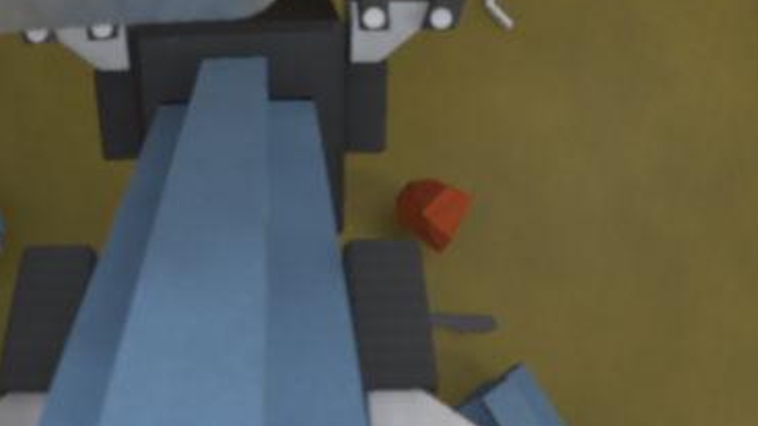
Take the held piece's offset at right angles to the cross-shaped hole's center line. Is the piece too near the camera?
Yes

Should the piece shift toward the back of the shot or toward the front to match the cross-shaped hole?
Toward the back

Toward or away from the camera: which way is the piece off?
Toward the camera
